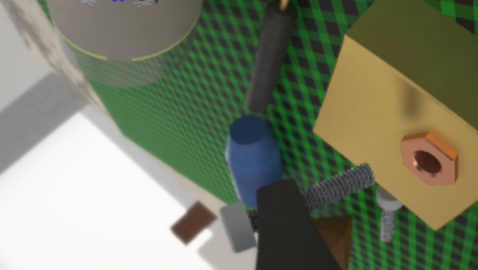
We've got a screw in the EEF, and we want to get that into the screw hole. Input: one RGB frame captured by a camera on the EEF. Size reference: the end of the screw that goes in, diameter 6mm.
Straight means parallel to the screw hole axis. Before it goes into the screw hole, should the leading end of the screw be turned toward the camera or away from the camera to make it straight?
away
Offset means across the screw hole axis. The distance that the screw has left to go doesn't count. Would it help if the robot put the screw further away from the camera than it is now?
No
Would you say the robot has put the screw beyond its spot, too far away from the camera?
Yes
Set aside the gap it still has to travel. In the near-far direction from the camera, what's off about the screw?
It's too far from the camera.
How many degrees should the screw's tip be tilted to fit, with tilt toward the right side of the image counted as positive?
-26.7°
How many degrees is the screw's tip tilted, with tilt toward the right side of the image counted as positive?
26.7°
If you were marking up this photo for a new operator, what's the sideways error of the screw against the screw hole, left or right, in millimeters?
Left, 10.2 mm
